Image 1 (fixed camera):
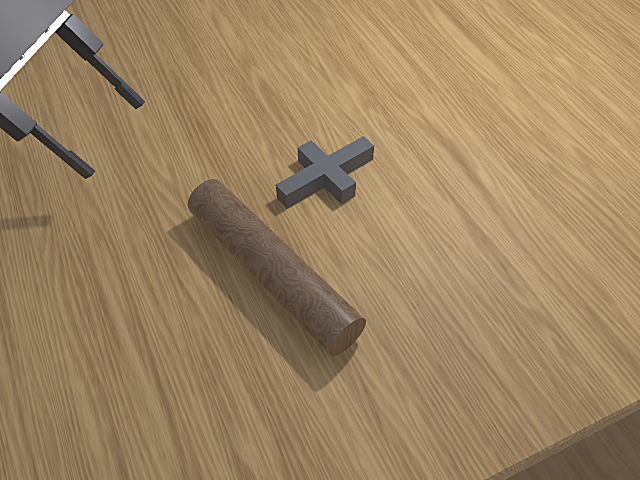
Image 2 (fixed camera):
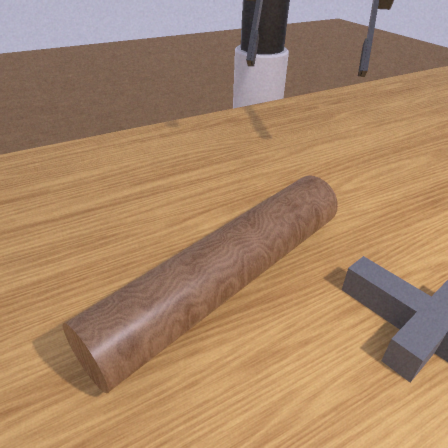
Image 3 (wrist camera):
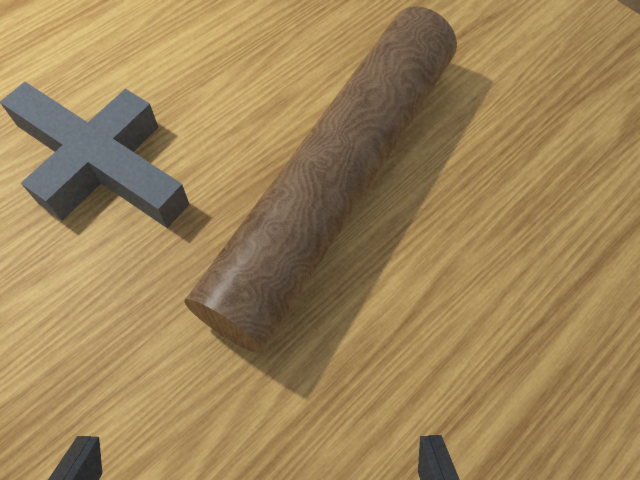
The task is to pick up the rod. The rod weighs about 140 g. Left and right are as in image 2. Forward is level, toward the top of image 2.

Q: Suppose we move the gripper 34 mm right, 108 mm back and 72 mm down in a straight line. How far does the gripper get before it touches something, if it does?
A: About 109 mm
